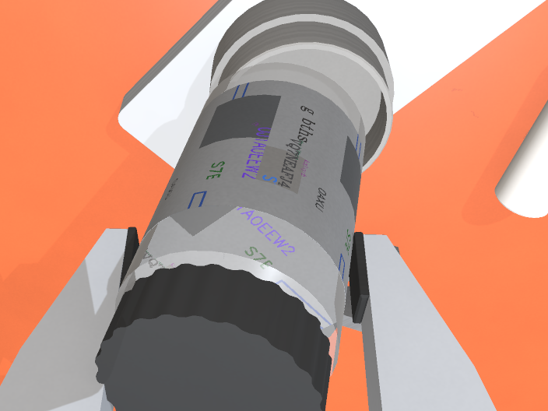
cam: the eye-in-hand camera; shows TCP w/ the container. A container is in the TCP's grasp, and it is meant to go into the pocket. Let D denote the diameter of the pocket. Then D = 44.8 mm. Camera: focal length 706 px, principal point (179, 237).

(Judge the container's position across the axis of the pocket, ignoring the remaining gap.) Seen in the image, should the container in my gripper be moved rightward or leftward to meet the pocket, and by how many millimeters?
Rightward, 5.6 mm
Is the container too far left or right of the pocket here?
left
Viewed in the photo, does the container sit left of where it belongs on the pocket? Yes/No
Yes
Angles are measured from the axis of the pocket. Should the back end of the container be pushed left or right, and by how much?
Right, 10°
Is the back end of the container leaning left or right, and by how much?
Left, 10°
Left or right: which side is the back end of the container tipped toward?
Left
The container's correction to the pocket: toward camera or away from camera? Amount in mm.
Away from camera, 3.7 mm.
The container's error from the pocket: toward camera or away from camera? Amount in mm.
Toward camera, 3.7 mm.
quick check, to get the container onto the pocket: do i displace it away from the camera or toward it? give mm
away from the camera, 3.7 mm
